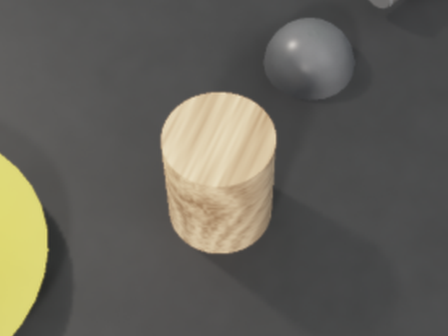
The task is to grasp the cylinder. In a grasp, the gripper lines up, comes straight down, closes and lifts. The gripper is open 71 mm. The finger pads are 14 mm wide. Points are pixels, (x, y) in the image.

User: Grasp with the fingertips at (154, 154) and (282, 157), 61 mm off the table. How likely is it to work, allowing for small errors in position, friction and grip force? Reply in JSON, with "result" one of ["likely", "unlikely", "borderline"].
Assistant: {"result": "likely"}
